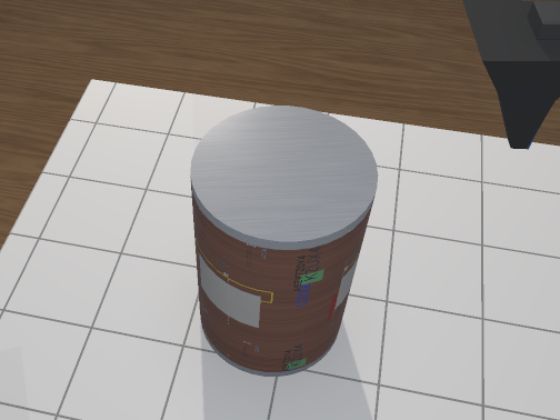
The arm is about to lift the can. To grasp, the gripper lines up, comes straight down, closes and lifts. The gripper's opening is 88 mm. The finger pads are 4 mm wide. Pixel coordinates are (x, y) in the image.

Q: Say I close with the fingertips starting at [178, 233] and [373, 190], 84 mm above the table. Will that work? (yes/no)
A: yes
